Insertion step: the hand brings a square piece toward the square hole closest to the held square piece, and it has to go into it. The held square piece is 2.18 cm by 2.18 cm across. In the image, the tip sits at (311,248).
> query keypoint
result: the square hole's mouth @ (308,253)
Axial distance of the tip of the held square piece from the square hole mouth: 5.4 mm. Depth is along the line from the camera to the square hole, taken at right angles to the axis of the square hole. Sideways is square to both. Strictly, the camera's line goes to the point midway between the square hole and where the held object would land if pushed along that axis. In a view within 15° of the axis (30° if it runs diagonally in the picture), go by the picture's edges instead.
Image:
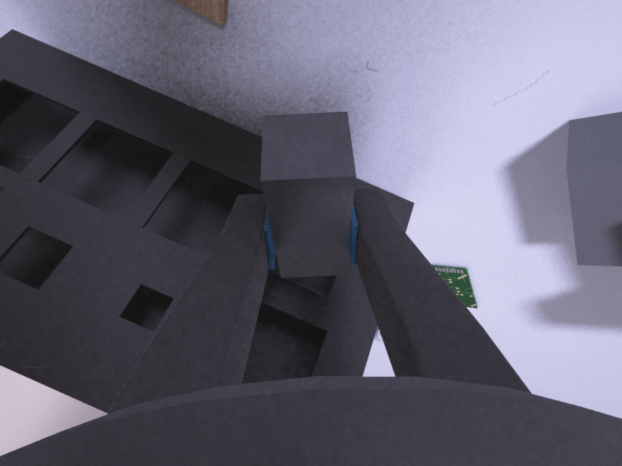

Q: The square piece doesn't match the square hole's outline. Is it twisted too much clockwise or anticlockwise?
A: anticlockwise
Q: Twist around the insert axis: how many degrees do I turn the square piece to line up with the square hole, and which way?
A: 23°, clockwise
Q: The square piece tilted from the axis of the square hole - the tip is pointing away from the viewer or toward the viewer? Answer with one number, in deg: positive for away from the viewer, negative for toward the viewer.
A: -1
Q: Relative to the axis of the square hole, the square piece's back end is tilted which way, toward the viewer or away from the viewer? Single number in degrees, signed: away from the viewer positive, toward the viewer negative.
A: 1
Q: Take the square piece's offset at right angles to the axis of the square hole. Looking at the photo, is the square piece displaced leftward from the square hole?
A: No
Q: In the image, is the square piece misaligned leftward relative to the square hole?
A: No
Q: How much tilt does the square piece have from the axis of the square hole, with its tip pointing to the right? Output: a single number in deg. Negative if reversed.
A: 13
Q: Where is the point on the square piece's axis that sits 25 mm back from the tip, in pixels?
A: (309,207)
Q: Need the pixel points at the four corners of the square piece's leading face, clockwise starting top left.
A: (281,224), (339,222), (345,274), (281,278)
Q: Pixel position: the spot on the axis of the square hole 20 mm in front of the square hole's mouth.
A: (318,229)
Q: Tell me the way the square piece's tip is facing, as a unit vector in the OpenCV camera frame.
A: [0.03, 0.53, 0.85]
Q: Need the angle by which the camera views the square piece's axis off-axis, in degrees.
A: 30
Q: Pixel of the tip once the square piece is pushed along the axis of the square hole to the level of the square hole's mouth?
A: (309,254)
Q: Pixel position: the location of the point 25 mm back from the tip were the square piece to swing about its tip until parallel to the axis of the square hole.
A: (326,215)
